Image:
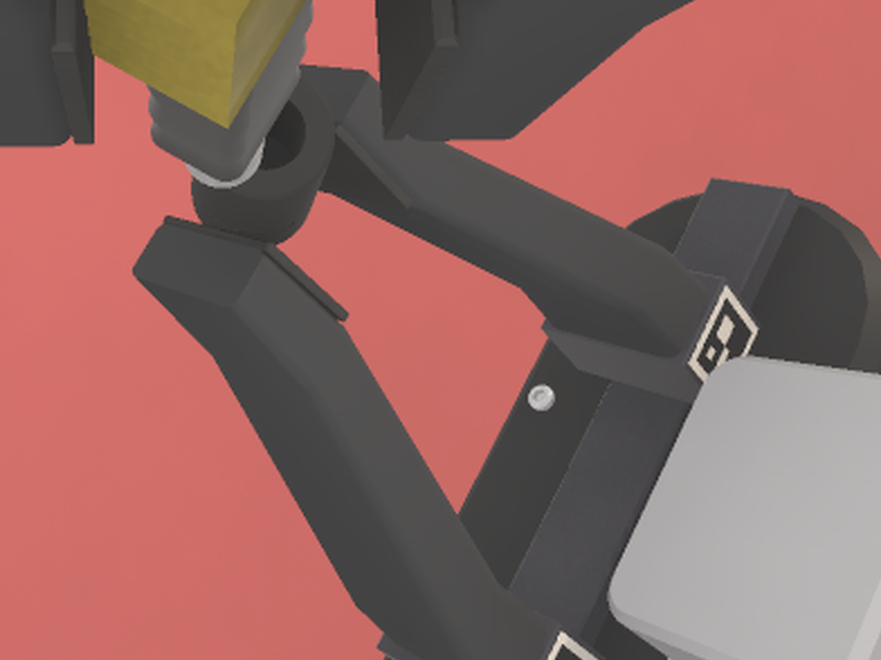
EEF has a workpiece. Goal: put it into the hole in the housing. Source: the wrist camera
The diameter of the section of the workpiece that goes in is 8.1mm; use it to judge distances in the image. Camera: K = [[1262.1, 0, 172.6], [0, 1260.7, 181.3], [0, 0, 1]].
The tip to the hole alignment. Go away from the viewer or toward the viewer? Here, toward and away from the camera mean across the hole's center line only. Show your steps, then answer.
Tip at (222, 150), hole at (264, 130)
Gap along the axis ≈ 12.2 mm
Pushed straight in, it lands at (218, 185)
Its miss has a component of 61.3 px toward the viewer
Scale that way ≈ 8.57 px/mm
Offset = 61.3 / 8.57 = 7.2 mm
Answer: Away
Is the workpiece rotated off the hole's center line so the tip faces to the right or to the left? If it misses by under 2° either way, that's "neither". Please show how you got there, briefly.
Tip at (222, 150)
30 mm back along its center line: (230, 35)
If it were straight, that would be at (236, 30)
The difference has a component of 4.7 px to the left
At about 12.81 px/mm, that's 4.7 / 12.81 = 0.4 mm
Its tail end leans asin(0.4 / 30) = 1° that way, so its tip points to the right
Answer: neither
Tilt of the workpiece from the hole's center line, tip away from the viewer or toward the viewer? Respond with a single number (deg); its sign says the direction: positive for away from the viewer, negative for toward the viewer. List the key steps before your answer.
If it were straight, the workpiece would be seen about 18° from end-on
It's seen about 17° from end-on
Its tail end leans 18 - 17 = 1° toward the viewer, so its tip points away from the viewer
Answer: +1
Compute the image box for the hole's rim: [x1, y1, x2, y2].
[224, 92, 305, 169]
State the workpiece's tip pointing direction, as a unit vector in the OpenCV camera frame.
[0.01, 0.28, 0.96]
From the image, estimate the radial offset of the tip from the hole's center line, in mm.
8.3 mm
